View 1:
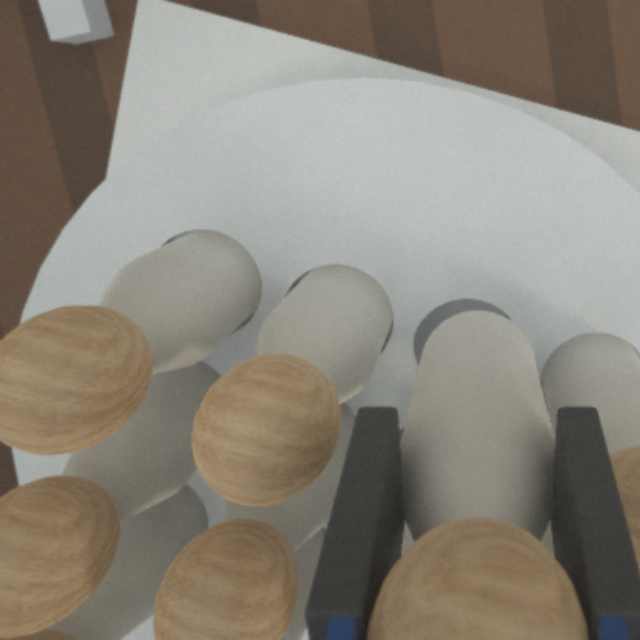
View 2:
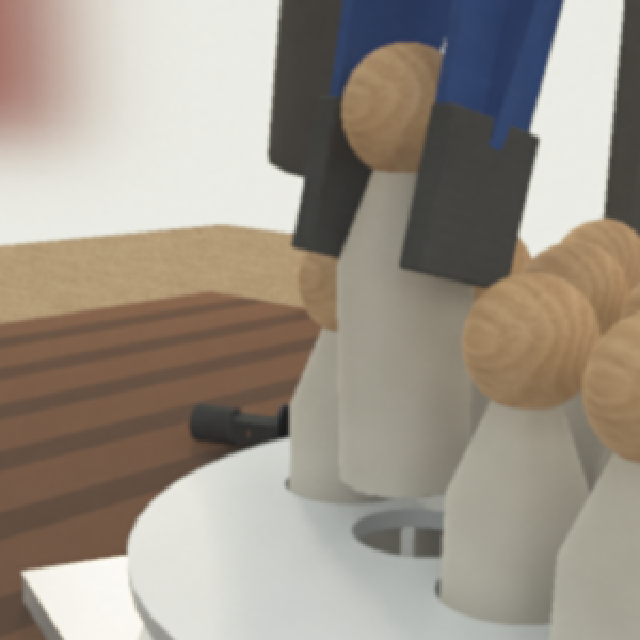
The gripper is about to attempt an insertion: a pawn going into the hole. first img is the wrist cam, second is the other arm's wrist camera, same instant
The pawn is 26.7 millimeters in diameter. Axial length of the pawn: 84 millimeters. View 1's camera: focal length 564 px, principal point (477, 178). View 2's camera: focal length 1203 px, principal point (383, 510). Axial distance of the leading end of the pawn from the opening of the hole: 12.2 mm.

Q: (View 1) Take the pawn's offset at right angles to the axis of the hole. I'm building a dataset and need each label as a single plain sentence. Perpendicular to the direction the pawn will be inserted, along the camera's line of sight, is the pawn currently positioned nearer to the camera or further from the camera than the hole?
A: It is positioned nearer to the camera.
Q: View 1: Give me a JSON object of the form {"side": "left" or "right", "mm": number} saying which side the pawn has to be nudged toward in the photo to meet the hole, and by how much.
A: {"side": "left", "mm": 2.6}
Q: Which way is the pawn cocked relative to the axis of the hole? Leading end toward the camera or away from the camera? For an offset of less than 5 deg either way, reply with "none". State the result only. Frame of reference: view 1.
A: none
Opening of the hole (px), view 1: (467, 352)
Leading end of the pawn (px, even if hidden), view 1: (477, 365)
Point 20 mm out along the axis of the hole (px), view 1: (465, 392)
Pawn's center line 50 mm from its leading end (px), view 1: (477, 509)
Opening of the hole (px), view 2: (419, 532)
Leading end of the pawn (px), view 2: (404, 476)
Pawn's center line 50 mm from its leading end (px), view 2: (405, 231)
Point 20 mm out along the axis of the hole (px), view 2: (424, 440)
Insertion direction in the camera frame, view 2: [-0.04, 0.94, 0.34]
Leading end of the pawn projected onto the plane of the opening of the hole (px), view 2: (401, 531)
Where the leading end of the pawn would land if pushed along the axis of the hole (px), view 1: (477, 342)
